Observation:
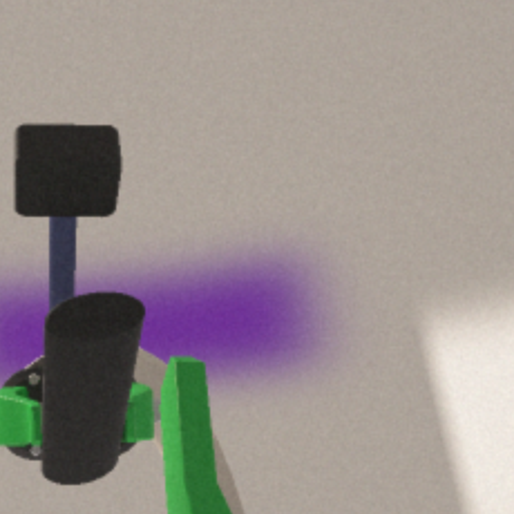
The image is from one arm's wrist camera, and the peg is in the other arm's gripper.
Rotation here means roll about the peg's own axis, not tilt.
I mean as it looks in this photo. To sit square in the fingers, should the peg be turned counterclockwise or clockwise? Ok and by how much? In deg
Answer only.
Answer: 11.5° clockwise
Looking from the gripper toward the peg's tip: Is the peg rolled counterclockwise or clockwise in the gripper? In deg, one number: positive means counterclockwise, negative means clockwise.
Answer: -11.5
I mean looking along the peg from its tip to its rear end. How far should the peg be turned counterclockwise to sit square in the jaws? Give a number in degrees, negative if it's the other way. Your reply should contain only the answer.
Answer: -11.5
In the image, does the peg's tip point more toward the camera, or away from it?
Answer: toward
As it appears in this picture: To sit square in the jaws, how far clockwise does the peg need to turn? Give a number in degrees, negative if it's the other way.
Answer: 11.5
